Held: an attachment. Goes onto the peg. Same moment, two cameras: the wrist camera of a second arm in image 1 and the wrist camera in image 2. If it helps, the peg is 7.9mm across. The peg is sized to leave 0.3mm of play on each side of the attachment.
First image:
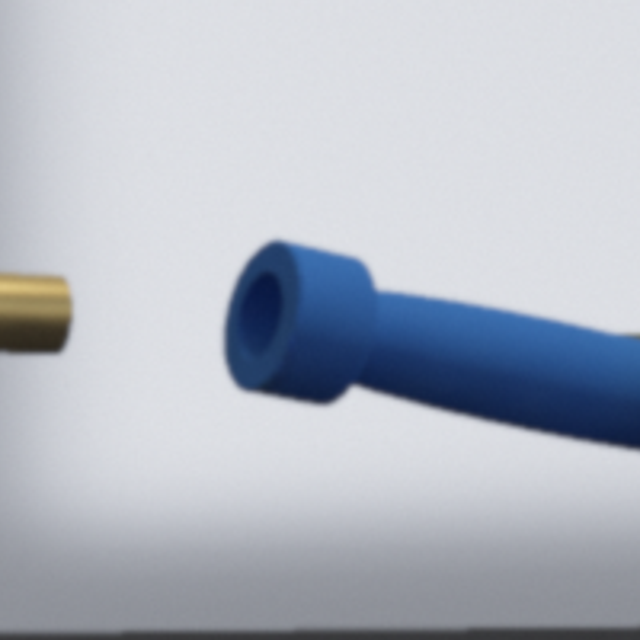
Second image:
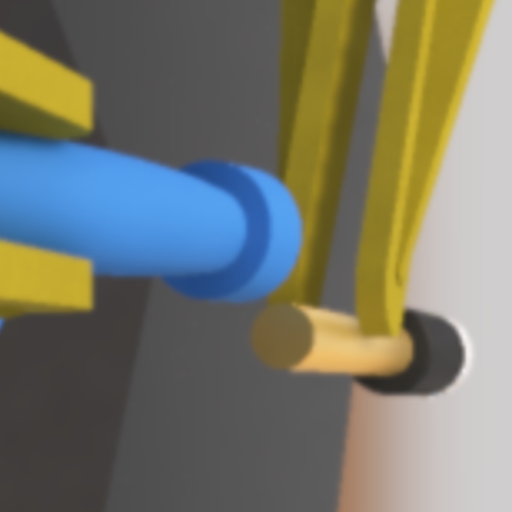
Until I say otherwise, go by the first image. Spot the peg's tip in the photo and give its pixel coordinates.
(58, 315)
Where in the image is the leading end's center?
(259, 315)
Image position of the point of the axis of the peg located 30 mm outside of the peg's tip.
(329, 325)
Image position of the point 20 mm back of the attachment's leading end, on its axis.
(436, 353)
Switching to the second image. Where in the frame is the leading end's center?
(240, 235)
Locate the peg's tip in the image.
(282, 336)
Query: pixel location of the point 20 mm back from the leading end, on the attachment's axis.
(155, 221)
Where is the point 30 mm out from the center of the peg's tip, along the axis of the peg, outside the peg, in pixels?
(207, 326)
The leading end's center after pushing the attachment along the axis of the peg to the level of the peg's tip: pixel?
(278, 247)
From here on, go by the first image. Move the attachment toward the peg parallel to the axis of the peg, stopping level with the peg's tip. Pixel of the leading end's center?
(101, 309)
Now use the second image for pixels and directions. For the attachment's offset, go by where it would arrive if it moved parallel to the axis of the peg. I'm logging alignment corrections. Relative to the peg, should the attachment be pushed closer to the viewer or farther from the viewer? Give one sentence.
It should be pushed closer to the viewer.
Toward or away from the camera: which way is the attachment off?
Away from the camera
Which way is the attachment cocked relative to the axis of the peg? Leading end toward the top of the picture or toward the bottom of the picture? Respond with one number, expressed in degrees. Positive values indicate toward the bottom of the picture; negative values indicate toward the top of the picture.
-2.8
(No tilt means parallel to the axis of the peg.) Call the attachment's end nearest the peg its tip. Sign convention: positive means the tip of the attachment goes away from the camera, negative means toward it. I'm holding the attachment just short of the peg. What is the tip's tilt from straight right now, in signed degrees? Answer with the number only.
-8.2
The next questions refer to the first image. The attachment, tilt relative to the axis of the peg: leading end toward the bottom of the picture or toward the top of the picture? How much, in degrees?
8.7° up
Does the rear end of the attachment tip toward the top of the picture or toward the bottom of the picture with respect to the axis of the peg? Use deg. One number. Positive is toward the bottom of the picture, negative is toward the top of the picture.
+8.7
